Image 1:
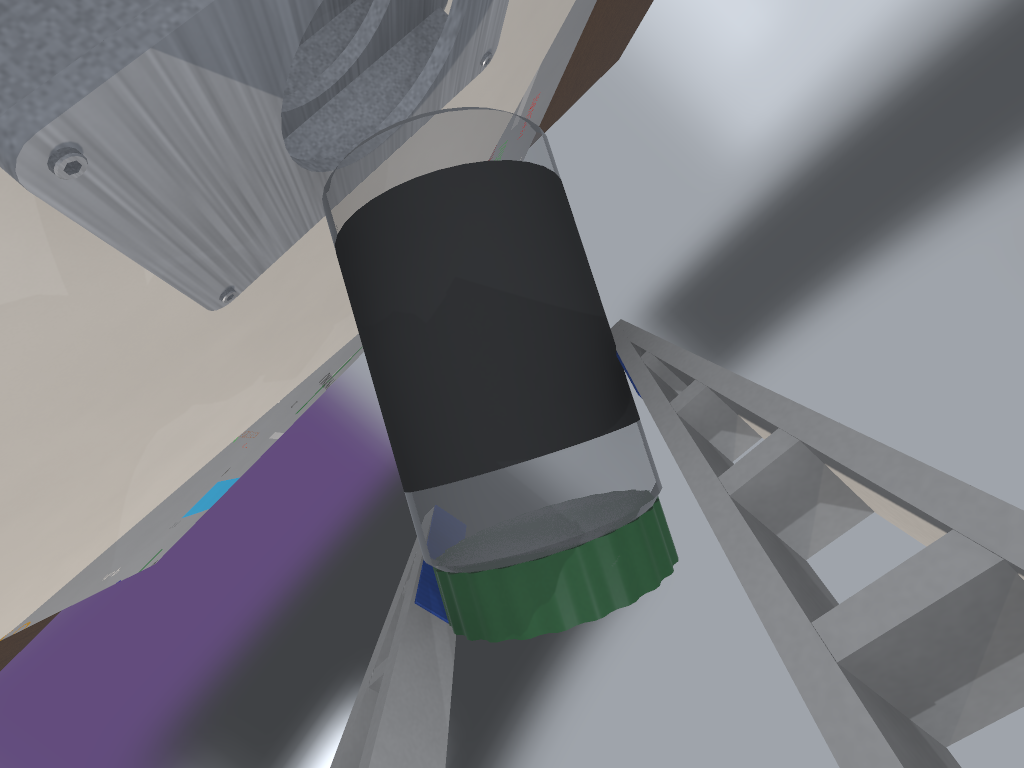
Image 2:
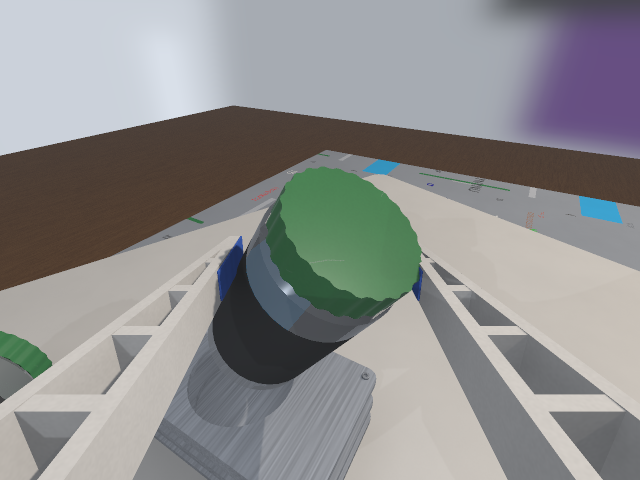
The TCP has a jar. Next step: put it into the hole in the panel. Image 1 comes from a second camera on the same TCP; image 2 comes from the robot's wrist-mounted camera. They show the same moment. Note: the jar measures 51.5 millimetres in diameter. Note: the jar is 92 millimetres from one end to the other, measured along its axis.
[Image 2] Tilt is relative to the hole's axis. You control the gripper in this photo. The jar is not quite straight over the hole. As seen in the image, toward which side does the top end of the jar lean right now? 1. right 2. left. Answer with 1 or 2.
1
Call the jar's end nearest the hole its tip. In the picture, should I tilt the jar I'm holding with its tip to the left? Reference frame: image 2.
No
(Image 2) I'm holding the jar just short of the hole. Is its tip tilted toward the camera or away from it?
Away from the camera.
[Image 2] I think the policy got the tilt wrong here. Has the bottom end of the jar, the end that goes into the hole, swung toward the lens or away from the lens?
away
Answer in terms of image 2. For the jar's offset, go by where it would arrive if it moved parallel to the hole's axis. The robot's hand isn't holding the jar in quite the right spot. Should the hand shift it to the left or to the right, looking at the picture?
It should shift it to the left.
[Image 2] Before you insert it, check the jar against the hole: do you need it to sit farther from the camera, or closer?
Closer
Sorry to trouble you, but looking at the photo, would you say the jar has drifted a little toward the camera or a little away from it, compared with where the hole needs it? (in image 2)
away
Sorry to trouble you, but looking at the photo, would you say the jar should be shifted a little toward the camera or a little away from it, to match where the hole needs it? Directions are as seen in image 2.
toward
